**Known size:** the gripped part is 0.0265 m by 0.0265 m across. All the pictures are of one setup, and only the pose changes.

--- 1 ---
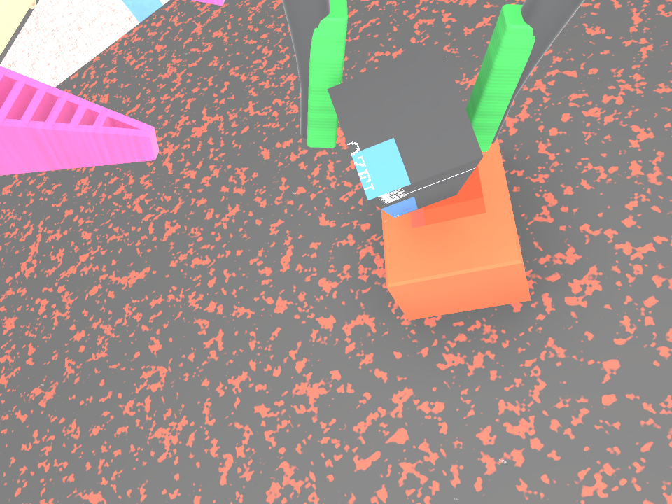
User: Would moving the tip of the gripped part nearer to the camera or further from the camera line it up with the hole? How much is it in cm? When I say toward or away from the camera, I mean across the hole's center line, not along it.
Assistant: Nearer, 0.45 cm

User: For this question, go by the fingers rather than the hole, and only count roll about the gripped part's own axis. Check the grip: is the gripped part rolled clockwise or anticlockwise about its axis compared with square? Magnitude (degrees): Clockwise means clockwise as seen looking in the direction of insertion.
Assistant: Anticlockwise, 21°

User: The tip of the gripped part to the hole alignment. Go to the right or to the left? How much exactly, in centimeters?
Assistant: Right, 0.91 cm

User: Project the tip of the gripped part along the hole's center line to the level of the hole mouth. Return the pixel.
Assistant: (420, 190)

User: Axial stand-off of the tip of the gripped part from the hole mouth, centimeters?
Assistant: 1.07 cm

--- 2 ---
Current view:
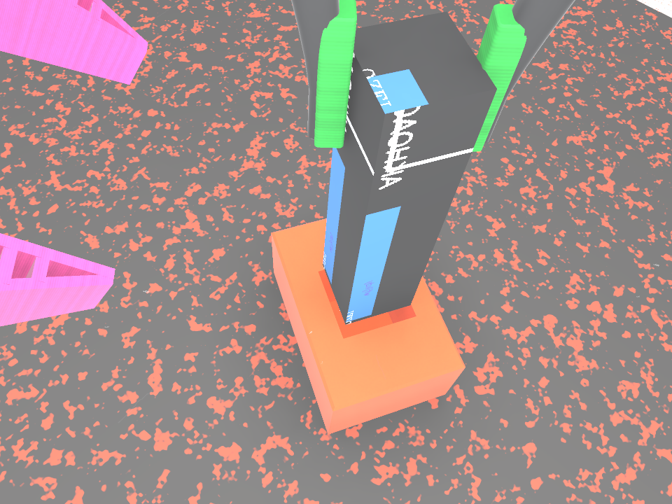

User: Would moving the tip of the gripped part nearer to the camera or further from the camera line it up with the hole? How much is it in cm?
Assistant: Nearer, 0.15 cm

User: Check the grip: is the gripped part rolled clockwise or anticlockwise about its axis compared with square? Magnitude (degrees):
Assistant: Anticlockwise, 18°

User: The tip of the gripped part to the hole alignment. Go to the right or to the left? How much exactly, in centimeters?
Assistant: Right, 0.09 cm

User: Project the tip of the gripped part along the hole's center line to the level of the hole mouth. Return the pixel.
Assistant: (364, 289)

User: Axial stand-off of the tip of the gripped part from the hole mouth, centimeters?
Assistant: 0.41 cm

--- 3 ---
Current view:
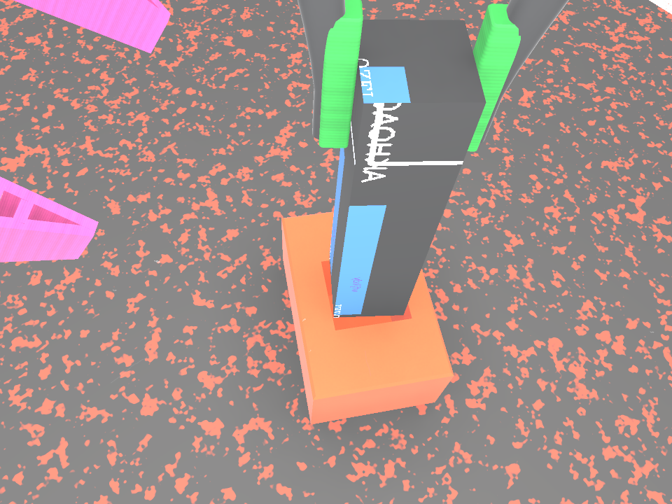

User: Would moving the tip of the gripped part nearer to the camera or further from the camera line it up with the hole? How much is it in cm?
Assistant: Nearer, 0.04 cm

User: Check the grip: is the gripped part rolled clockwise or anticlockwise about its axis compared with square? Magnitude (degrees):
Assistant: Anticlockwise, 3°

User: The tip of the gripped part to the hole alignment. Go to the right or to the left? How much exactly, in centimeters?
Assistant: Right, 0.04 cm

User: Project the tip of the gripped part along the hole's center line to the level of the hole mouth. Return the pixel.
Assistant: (364, 288)

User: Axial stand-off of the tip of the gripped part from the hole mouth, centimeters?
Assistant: 0.29 cm

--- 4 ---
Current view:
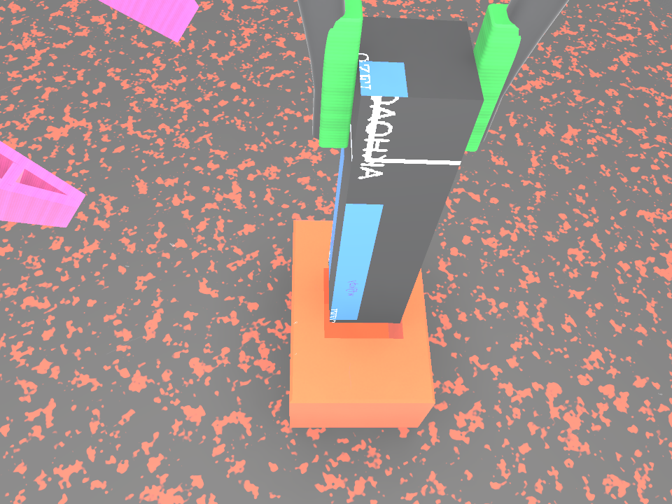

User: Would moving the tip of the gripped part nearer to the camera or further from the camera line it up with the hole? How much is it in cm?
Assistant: Nearer, 0.23 cm

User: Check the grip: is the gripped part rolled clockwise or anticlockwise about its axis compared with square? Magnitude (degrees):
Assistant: 0°

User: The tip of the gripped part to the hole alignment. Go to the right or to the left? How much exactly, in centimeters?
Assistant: Right, 0.06 cm

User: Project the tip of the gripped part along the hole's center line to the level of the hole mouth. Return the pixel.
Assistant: (362, 296)

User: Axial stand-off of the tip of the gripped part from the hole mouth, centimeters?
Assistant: 0.47 cm

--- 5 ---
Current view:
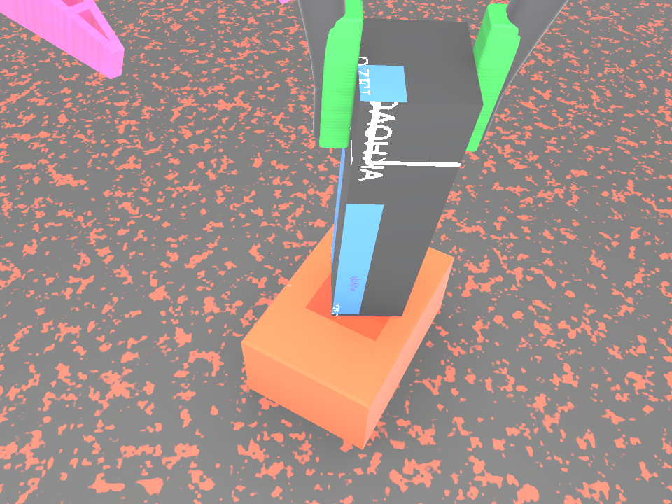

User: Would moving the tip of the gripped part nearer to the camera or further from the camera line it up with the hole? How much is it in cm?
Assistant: Nearer, 0.35 cm

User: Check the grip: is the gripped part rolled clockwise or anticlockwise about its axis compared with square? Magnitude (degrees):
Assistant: 0°

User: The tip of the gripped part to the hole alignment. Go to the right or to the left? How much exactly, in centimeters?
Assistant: Left, 0.23 cm

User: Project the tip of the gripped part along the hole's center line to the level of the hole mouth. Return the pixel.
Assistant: (364, 289)

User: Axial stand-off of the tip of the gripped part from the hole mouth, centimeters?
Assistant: 0.30 cm
